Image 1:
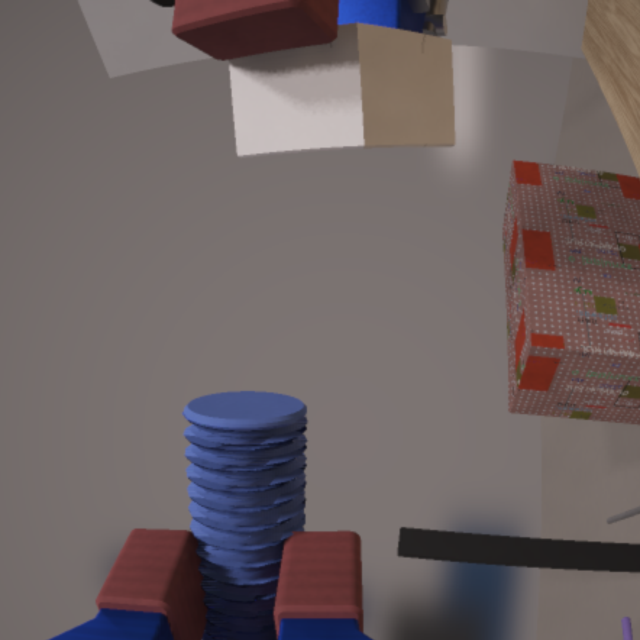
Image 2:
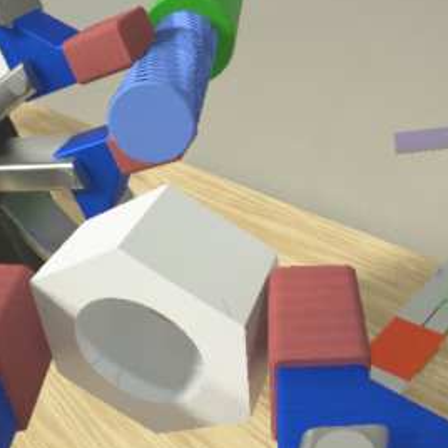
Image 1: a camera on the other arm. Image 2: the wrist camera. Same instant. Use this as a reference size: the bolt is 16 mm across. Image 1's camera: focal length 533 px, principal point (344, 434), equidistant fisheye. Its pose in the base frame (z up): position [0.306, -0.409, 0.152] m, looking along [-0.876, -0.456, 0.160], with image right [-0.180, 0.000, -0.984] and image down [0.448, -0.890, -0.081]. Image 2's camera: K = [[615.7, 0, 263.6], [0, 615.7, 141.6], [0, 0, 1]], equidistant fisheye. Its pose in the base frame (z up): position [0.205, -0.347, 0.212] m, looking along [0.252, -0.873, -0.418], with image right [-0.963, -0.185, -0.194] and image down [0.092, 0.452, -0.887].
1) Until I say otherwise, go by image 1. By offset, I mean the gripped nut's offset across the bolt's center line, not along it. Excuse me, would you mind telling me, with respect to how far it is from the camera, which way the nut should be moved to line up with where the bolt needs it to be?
Nearer the camera
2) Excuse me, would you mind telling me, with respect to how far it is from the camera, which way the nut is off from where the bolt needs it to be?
Too far from the camera
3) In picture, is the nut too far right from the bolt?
Yes
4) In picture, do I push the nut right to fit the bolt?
No
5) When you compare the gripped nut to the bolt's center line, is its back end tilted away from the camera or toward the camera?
Toward
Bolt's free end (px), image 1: (245, 403)
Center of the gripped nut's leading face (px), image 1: (339, 149)
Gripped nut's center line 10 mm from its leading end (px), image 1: (334, 74)
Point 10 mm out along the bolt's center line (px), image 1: (246, 323)
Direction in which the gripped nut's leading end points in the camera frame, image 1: [0.06, 0.86, 0.51]
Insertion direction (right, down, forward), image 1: [-0.04, 0.96, 0.29]
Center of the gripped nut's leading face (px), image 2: (182, 282)
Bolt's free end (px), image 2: (150, 124)
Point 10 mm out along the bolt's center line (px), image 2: (139, 151)
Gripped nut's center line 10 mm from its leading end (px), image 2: (150, 333)
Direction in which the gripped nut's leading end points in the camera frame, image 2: [0.27, -0.42, 0.87]
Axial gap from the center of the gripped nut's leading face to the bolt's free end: 32.7 mm
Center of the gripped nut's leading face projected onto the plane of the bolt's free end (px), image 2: (204, 163)
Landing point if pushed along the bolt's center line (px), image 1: (328, 396)
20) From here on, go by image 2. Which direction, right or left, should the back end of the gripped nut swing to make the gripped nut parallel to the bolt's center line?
Right
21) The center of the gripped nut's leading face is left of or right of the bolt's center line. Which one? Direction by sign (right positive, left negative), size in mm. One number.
10.8
